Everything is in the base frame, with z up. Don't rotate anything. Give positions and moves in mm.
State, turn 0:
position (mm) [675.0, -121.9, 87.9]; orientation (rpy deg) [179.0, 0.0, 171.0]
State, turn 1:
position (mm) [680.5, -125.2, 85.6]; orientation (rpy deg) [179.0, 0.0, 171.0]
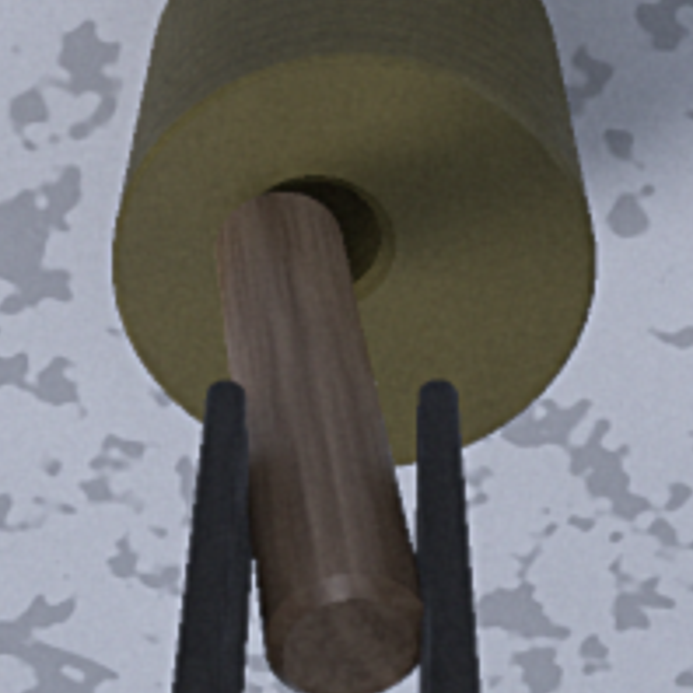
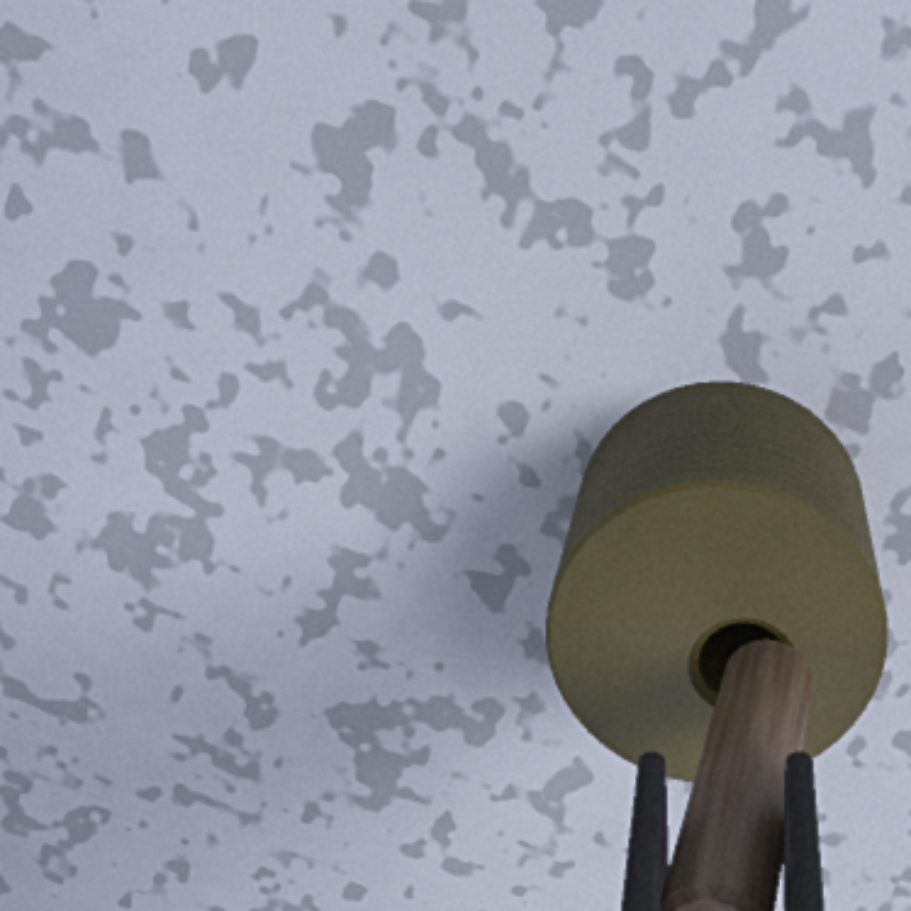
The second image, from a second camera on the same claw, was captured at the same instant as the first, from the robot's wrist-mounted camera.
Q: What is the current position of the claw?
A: [680.5, -125.2, 85.6]
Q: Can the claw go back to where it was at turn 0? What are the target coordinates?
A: [675.0, -121.9, 87.9]
